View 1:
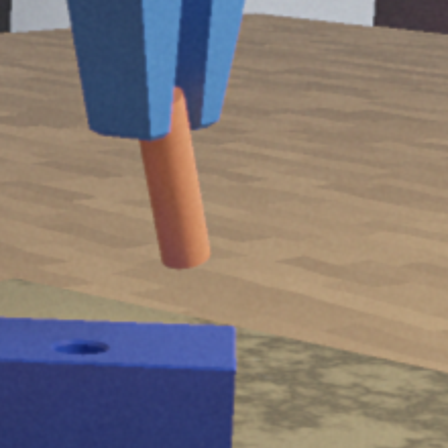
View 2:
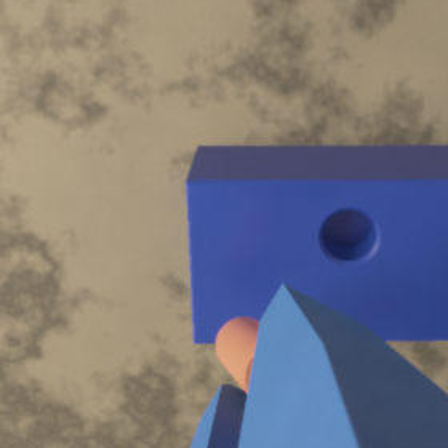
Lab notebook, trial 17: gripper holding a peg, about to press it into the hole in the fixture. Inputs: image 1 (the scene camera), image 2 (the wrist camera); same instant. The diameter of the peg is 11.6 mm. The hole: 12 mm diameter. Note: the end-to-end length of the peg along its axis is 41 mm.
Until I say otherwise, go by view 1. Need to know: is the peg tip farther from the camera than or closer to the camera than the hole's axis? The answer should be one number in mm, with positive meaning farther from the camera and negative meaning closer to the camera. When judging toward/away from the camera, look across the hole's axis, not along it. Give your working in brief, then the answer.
View 1: leading end at (185, 256), hole at (80, 347)
View 2: leading end at (243, 344), hole at (349, 237)
Let g be the gap along the axis, d the offset away from view 1's camera, and s the offset to the right in view 1
s ≈ 23.7 mm
In view 1 it looks 21.8 mm out along the axis: 0.97 g + 0.26 d - 0.01 s = 21.8
In view 2 it looks 17.2 mm out along the axis: 0.34 g + 0.93 d - 0.17 s = 17.2
Solving: g = 18.4 mm, d = 16.1 mm
Answer: 16.1
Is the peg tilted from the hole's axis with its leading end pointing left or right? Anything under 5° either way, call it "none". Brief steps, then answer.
Leading end at (185, 256)
30 mm back along its center line: (165, 143)
If it were straight, that would be at (191, 128)
The difference has a component of 26.0 px left
At about 4.42 px/mm, that's 26.0 / 4.42 = 5.9 mm
Its tail end leans asin(5.9 / 30) = 11° that way, so its leading end points right
Answer: right
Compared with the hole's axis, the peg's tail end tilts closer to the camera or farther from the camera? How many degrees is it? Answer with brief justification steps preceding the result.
If it were straight, the peg would be seen about 78° from end-on
It's seen about 60° from end-on
Its tail end leans 78 - 60 = 18° closer to the camera, so its leading end points farther from the camera
Answer: closer, 18°
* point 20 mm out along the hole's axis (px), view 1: (82, 262)
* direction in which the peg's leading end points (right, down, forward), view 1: [0.23, 0.82, 0.53]
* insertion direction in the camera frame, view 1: [0.00, 0.96, 0.28]
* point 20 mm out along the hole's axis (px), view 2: (356, 270)
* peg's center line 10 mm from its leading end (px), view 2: (250, 351)
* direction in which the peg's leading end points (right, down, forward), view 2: [-0.23, -0.04, 0.97]
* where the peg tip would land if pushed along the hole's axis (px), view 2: (246, 309)
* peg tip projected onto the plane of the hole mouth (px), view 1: (182, 332)
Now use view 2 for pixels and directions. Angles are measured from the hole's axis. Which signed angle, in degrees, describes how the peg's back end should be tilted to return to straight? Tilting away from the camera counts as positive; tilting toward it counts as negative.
+18°
